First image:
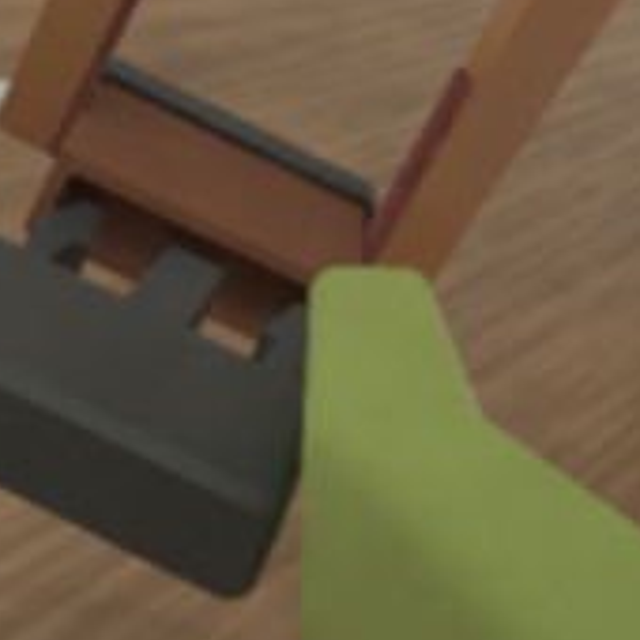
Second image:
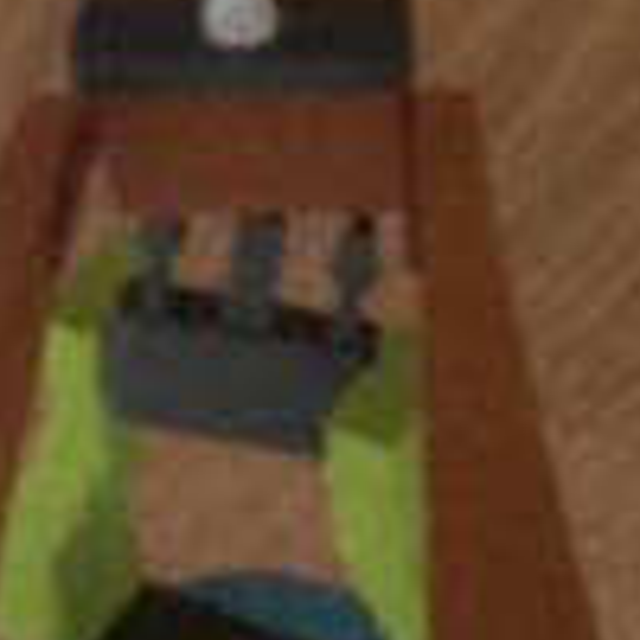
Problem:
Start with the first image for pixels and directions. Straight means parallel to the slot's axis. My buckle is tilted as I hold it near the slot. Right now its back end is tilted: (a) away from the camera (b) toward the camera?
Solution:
b
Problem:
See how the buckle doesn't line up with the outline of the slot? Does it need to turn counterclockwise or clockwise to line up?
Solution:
clockwise
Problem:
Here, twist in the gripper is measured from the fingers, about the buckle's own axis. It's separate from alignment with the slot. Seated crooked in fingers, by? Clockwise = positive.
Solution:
+22°
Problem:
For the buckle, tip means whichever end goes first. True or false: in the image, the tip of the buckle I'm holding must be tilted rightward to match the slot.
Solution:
False
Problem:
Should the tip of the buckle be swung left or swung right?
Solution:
It should be swung left.
